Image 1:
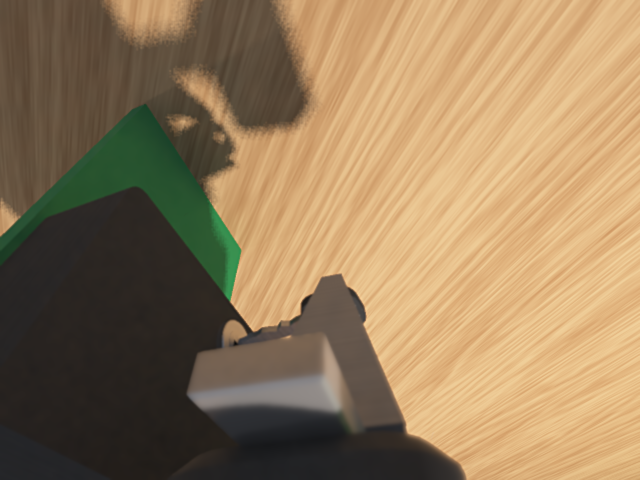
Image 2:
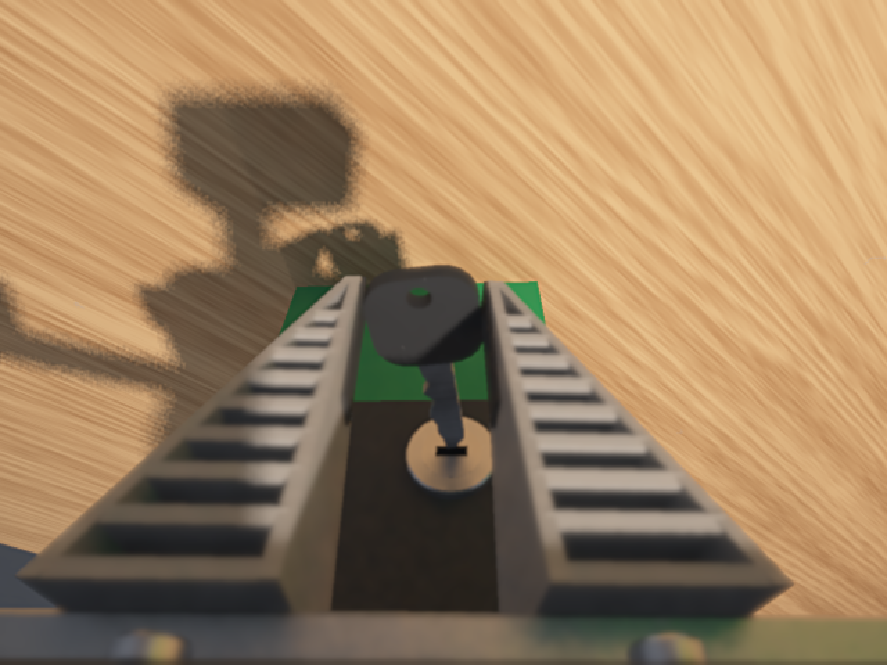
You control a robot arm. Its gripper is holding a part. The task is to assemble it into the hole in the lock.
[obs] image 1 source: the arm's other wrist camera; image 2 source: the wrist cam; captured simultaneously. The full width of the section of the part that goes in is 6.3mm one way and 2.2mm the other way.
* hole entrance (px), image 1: (238, 348)
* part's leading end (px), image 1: (239, 343)
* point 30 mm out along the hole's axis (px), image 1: (323, 327)
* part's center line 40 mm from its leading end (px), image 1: (350, 306)
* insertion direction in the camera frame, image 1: [-0.94, 0.27, 0.20]
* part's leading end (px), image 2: (450, 443)
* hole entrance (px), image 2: (451, 451)
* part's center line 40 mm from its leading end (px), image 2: (419, 291)
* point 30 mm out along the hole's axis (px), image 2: (446, 347)
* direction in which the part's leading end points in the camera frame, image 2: [0.13, 0.74, 0.66]
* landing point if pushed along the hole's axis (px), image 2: (450, 444)
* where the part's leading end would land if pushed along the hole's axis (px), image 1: (238, 343)

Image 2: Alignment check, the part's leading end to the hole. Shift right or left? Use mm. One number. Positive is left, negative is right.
-0.1

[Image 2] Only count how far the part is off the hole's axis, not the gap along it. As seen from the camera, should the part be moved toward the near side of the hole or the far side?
near

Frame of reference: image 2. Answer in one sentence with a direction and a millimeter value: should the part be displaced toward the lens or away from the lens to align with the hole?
It should be displaced 1.8 mm toward the lens.

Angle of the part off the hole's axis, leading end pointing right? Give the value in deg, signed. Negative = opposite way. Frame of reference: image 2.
5

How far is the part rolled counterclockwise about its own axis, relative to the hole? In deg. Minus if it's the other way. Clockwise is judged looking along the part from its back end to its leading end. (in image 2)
1

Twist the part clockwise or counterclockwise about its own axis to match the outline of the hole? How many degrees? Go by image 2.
clockwise, 1°

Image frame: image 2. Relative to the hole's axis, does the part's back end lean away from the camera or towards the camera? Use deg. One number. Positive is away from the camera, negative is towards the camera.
1
